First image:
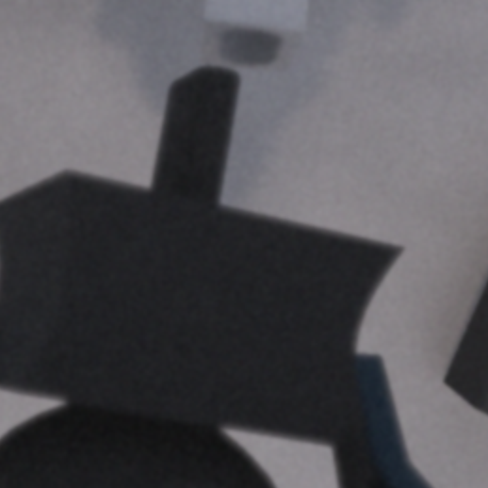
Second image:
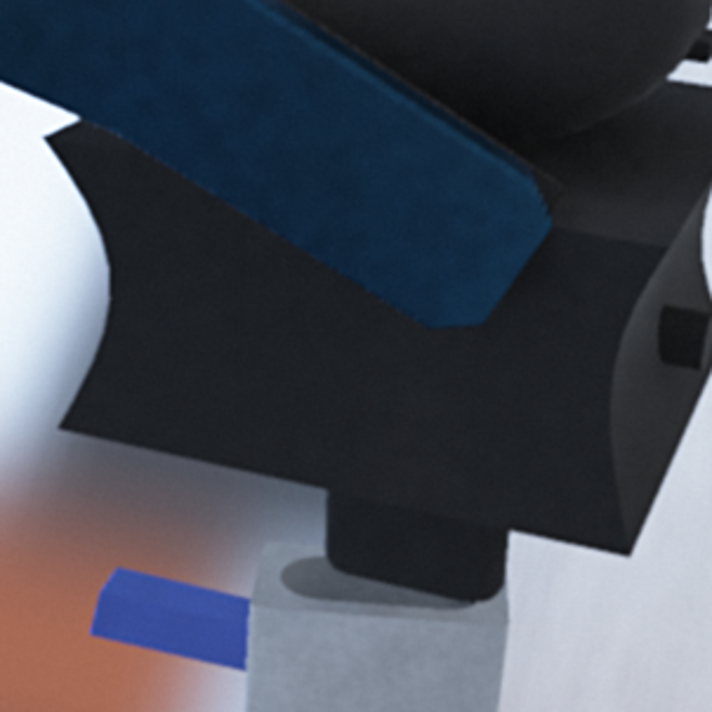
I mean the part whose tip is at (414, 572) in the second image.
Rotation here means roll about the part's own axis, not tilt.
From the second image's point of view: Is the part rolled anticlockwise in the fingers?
no
